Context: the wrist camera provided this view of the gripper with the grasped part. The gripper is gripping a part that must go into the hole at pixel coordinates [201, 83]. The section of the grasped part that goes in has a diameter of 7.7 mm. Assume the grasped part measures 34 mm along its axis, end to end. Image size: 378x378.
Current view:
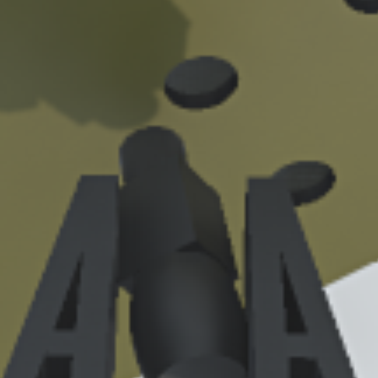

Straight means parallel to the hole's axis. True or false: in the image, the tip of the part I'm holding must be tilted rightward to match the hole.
True

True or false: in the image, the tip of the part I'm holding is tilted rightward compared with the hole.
False

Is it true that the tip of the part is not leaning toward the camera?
Yes

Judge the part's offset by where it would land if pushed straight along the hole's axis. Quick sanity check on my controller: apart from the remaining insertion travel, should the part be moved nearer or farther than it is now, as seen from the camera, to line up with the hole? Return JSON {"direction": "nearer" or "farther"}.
{"direction": "nearer"}

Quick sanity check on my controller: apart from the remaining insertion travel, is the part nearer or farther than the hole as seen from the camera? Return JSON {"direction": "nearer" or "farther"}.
{"direction": "farther"}

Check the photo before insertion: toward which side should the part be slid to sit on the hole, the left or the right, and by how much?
The right, 7.0 mm

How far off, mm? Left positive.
7.0 mm

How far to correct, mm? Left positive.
-7.0 mm
